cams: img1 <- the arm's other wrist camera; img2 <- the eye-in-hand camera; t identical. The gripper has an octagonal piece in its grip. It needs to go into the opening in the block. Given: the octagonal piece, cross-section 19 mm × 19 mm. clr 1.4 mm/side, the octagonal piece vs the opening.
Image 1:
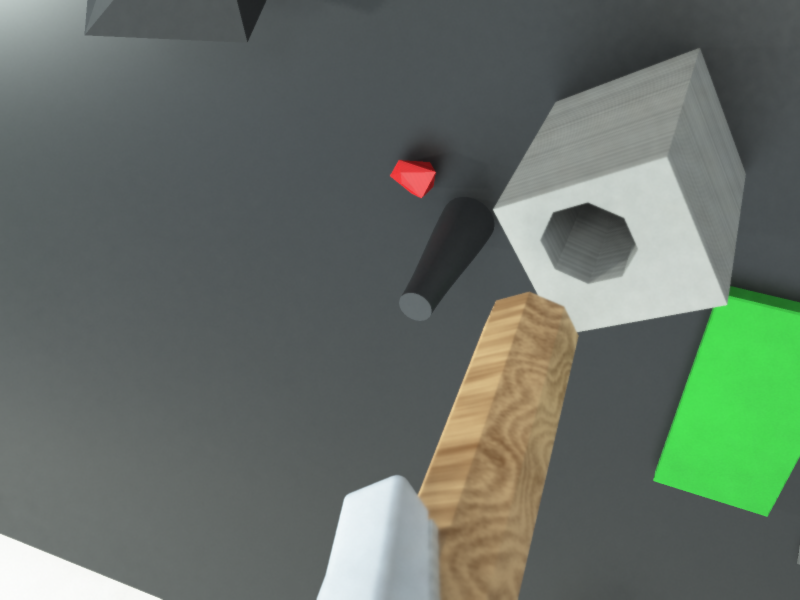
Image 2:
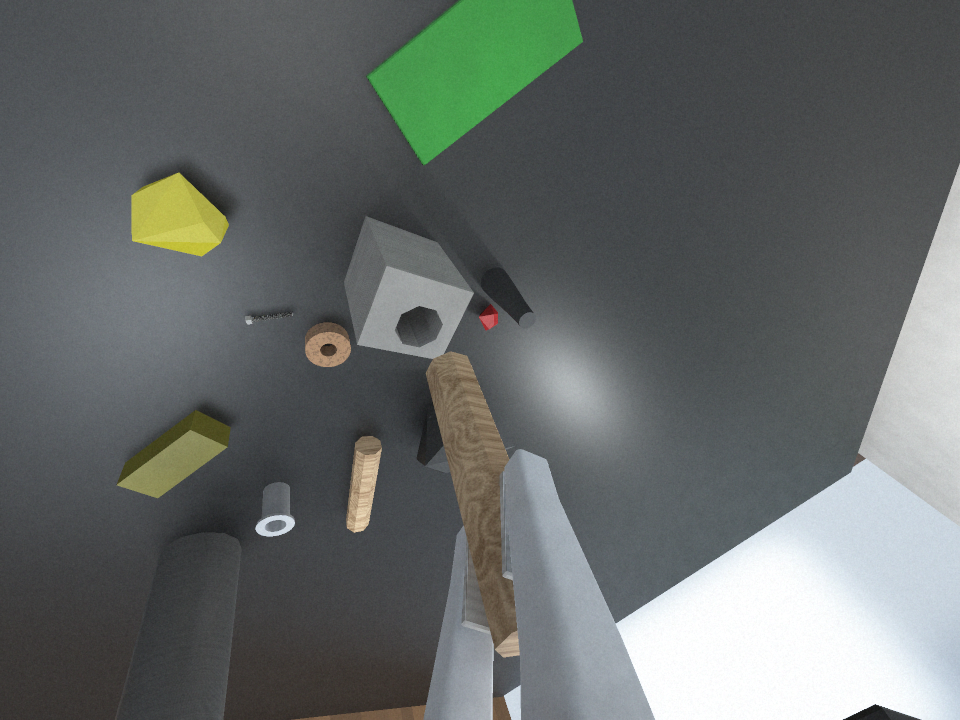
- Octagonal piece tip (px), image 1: (530,330)
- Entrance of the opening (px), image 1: (588,244)
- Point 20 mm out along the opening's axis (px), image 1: (569,293)
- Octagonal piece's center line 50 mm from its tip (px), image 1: (475,506)
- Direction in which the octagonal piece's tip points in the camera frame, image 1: [0.31, -0.56, 0.77]
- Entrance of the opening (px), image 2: (419,327)
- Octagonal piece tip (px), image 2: (449,370)
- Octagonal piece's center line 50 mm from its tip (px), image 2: (479,462)
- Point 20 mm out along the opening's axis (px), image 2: (429,351)
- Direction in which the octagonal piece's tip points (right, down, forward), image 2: [-0.26, -0.59, 0.77]
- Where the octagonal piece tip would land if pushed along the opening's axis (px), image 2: (430,330)
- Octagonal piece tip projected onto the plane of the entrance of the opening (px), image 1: (565,249)
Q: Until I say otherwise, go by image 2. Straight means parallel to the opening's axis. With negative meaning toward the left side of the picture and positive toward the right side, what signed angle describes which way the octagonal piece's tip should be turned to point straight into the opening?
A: -5°
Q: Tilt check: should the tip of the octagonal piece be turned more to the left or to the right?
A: left
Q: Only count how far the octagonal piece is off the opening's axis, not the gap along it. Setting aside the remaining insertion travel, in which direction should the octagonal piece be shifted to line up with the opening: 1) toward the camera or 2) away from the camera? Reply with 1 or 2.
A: 1
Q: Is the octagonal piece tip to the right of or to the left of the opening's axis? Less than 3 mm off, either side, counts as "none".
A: Right
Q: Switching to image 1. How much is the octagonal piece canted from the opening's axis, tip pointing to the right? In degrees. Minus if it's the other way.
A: -4
